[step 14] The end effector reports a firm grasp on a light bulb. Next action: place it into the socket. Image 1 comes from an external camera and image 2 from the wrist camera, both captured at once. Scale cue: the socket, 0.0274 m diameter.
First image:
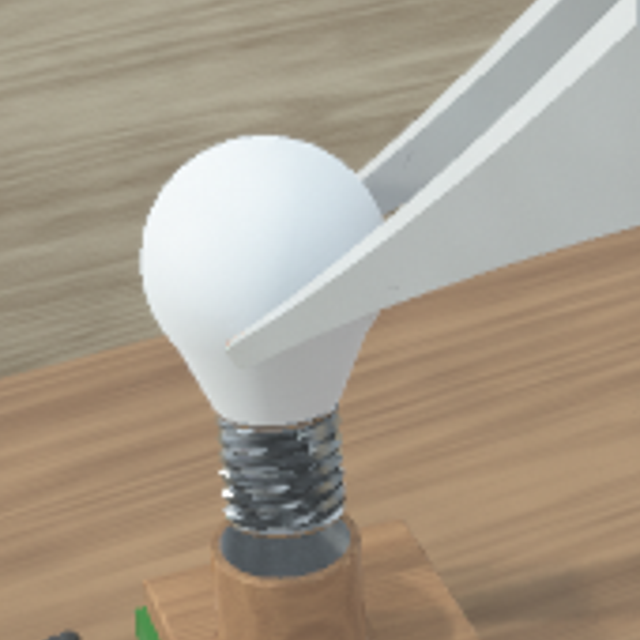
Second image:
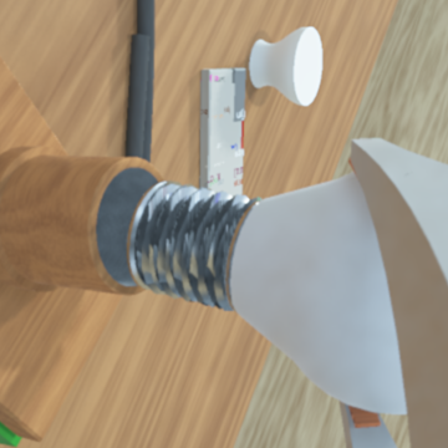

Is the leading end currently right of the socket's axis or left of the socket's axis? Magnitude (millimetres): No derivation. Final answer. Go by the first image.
Right, 1 mm
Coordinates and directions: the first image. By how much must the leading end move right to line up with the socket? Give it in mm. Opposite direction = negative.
-1
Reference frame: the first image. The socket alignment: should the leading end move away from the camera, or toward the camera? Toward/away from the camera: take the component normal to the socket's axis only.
Toward
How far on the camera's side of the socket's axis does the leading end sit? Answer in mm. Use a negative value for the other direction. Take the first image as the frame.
-1
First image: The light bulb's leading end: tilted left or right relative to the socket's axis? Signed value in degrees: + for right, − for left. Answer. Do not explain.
0
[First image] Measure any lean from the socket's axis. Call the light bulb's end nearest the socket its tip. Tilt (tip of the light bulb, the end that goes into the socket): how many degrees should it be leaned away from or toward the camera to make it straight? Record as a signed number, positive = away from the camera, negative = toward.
9°
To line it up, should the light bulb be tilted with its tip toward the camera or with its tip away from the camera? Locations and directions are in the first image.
Tilt it 9° with its tip away from the camera.
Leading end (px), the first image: [286, 513]
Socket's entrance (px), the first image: [285, 540]
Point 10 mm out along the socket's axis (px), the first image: [282, 500]
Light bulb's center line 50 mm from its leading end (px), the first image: [268, 290]
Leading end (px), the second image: [155, 235]
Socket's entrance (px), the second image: [135, 227]
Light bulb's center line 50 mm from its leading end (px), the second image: [364, 282]
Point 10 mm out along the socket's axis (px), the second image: [170, 230]
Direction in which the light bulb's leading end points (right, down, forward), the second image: [-0.90, -0.24, 0.38]
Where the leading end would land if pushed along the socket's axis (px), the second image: [135, 233]
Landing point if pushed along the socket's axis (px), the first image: [287, 536]
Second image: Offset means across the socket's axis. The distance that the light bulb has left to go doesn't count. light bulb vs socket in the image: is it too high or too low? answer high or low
low
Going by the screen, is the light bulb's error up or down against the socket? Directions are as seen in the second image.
The error is down on the screen.
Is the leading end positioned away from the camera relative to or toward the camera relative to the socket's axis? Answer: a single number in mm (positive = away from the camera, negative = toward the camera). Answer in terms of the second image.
0
